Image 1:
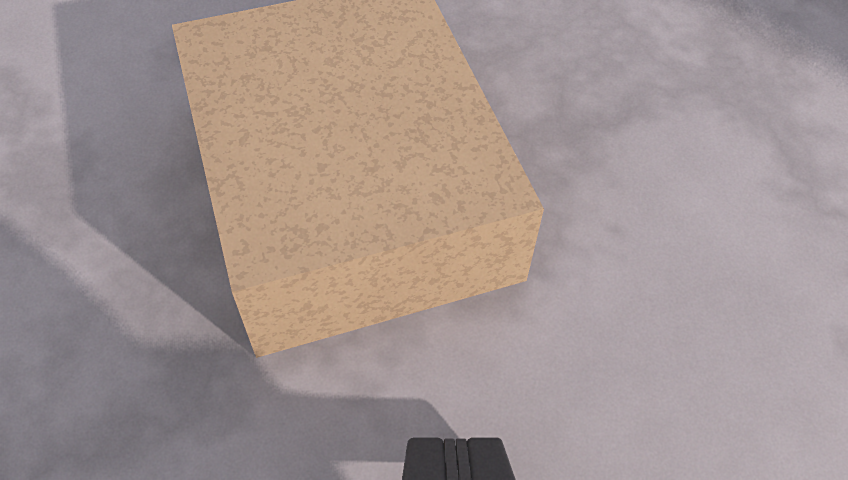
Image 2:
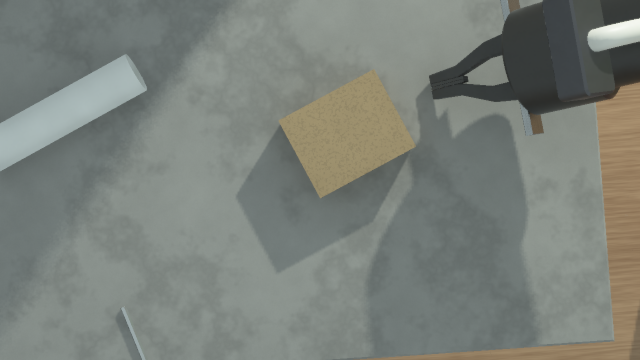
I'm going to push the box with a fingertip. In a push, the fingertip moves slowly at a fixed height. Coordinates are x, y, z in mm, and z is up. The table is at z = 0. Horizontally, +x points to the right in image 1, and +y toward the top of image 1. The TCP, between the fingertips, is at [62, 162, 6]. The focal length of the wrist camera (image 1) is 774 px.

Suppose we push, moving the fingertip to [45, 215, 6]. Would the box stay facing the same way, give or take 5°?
Yes

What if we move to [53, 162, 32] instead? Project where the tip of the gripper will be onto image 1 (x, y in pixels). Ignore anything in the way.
[414, 411]
